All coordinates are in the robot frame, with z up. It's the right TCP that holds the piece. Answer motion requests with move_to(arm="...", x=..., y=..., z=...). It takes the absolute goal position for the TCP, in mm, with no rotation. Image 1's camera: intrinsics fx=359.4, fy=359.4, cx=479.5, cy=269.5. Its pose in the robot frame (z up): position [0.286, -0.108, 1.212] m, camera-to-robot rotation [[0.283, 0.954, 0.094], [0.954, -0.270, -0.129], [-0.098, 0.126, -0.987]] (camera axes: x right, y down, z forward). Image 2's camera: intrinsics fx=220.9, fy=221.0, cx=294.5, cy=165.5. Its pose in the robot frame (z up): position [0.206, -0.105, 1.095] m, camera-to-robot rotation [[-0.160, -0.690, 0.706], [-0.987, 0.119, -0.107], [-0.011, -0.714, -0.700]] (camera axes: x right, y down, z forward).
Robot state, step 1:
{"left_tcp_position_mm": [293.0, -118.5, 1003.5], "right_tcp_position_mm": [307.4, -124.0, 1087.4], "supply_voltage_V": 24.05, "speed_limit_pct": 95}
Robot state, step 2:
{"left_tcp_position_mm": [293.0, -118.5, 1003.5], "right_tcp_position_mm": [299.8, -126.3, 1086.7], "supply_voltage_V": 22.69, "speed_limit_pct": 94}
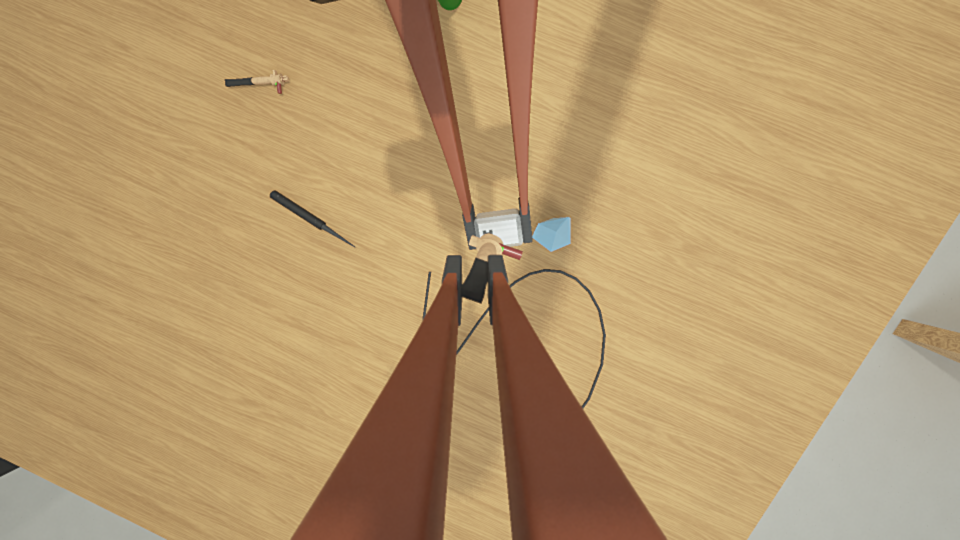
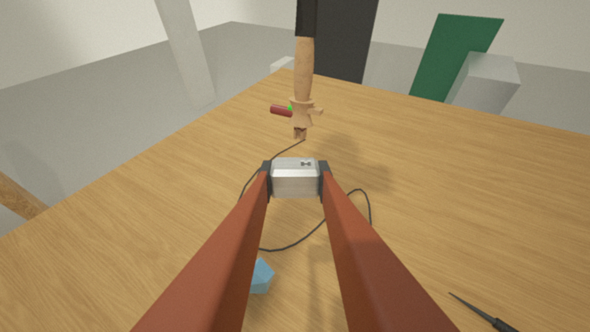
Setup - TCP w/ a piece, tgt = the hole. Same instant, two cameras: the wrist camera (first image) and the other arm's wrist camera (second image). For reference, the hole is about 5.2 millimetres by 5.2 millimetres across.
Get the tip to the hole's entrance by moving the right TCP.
move_to(arm="right", x=296.9, y=-129.1, z=1072.0)
